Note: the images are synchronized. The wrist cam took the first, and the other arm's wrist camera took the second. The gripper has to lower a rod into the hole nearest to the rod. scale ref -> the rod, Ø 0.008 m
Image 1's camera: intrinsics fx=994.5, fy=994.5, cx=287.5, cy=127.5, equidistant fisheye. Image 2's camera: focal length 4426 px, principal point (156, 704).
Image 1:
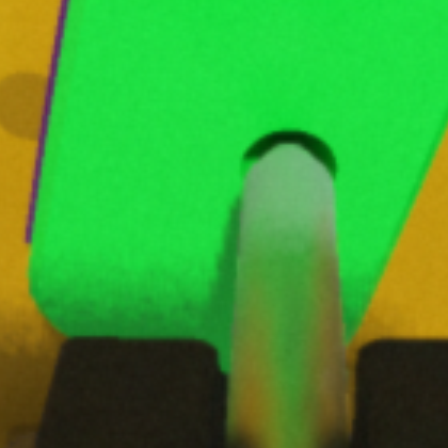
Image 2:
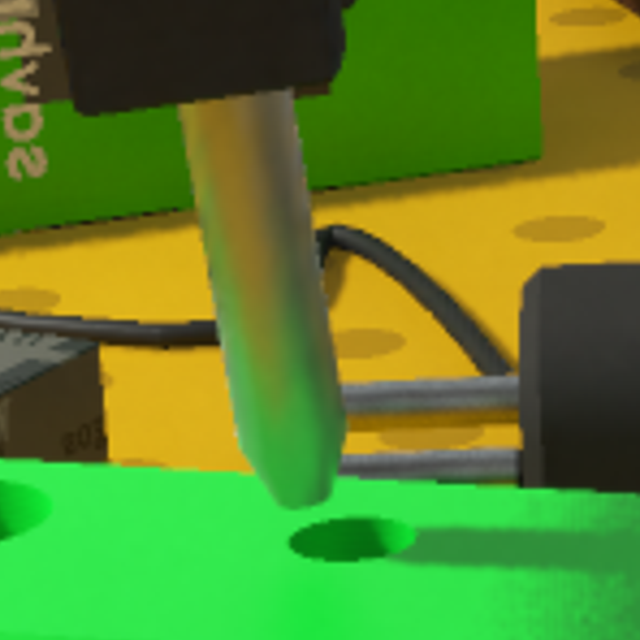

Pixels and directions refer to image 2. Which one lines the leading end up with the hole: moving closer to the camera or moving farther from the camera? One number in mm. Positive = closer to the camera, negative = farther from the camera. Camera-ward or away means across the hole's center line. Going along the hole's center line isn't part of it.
0.2
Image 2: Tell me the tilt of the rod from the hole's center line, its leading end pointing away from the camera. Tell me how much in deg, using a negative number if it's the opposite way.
2
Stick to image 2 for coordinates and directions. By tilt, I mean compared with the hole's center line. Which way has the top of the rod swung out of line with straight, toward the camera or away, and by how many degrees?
Toward the camera, 2°
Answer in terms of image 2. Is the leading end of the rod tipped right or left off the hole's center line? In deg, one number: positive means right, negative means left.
5
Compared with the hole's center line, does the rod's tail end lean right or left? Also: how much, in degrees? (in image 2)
left, 5°
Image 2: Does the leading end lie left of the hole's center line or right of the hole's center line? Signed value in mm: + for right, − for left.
-3.3
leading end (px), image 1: (288, 162)
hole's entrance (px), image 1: (288, 169)
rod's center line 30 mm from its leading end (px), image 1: (288, 395)
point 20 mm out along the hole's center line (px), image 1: (297, 318)
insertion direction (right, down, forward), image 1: [-0.04, -0.56, 0.82]
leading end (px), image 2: (303, 498)
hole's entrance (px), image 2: (351, 539)
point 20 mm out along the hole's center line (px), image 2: (334, 275)
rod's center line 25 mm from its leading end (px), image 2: (247, 171)
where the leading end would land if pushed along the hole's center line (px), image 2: (306, 541)
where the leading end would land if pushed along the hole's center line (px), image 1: (286, 141)
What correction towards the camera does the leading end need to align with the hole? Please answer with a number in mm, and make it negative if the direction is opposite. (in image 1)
-3.3
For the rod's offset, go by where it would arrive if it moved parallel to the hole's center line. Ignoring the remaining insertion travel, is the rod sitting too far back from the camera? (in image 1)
No.
